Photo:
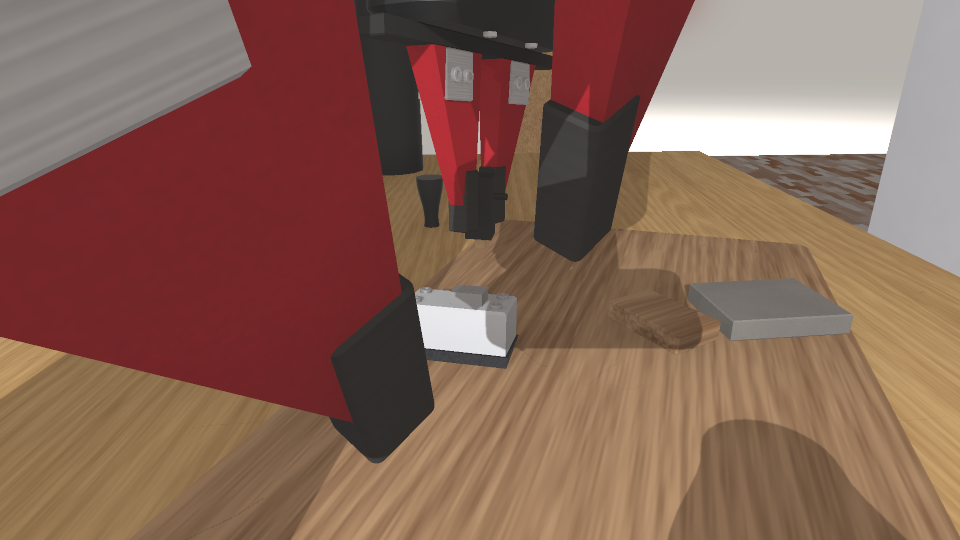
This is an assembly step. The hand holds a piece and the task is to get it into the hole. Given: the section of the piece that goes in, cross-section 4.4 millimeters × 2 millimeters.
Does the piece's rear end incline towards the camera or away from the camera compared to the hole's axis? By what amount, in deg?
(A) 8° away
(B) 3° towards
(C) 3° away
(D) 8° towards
D
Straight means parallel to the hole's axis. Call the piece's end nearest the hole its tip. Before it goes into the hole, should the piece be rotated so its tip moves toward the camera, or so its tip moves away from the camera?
It should be rotated so its tip moves toward the camera.
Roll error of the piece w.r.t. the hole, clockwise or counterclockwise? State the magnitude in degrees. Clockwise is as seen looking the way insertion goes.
Can't tell exactly from this view: somewhere between 15° clockwise and 30° counterclockwise. I'd look again from closer, or from another side.
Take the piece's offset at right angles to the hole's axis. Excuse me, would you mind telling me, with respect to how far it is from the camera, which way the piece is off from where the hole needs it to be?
Too far from the camera
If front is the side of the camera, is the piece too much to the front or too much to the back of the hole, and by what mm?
Too much to the back, 3.7 mm.
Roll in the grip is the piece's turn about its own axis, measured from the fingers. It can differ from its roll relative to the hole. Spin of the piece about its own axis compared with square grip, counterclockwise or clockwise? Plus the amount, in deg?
Hard to tell from this view: probably between 14° clockwise and 31° counterclockwise. I'd look again from closer, or from another side.
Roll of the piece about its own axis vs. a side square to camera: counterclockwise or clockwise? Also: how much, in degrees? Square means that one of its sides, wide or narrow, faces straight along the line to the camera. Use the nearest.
Unclear from this view: probably between 26° clockwise and 19° counterclockwise. A closer look or another angle would help.
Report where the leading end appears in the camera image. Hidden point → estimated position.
[480, 247]
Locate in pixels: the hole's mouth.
[469, 289]
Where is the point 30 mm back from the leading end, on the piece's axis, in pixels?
[480, 178]
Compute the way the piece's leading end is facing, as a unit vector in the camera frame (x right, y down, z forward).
[0.00, 0.92, 0.40]
